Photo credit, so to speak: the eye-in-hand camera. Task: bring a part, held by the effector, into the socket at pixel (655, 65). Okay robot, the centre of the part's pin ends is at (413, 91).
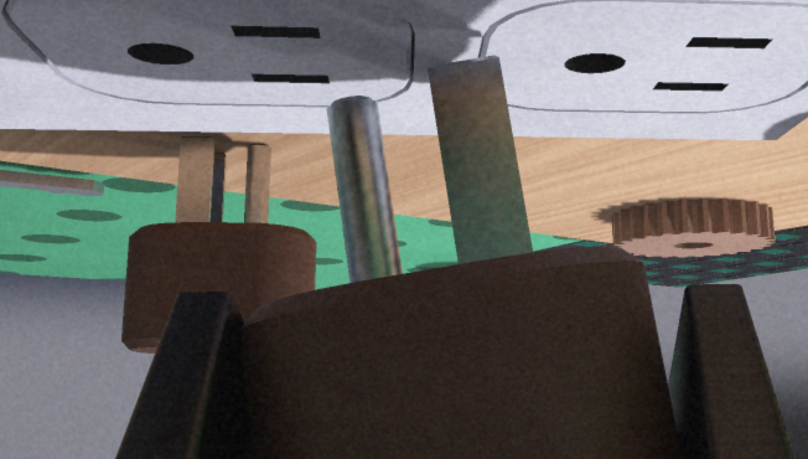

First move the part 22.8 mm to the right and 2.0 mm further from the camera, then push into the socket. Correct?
No. Tilt the part's back end 9 degrees to the left, pivoting on its tip. Turn it 7 degrees clockwise, as seen from its back end. Then make that move, and push it straight in.
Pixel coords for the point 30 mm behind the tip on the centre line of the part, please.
(464, 418)
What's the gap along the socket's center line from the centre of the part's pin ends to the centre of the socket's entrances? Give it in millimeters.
2.7 mm
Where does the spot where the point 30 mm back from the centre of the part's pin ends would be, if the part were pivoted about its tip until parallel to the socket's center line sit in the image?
(410, 423)
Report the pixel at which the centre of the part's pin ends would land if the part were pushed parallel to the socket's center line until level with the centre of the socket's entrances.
(413, 63)
